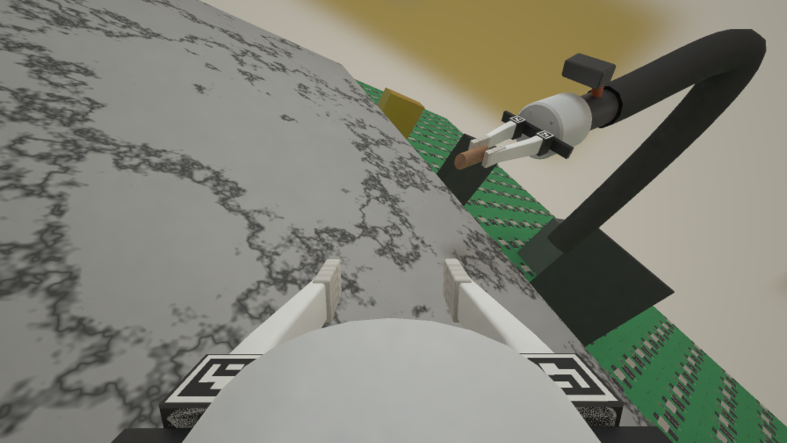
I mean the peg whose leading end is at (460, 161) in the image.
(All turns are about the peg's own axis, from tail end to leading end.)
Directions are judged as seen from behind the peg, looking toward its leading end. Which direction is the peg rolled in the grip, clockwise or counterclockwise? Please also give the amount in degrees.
counterclockwise, 28 deg
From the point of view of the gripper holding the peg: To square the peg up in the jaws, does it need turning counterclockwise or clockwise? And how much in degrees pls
clockwise, 28 deg
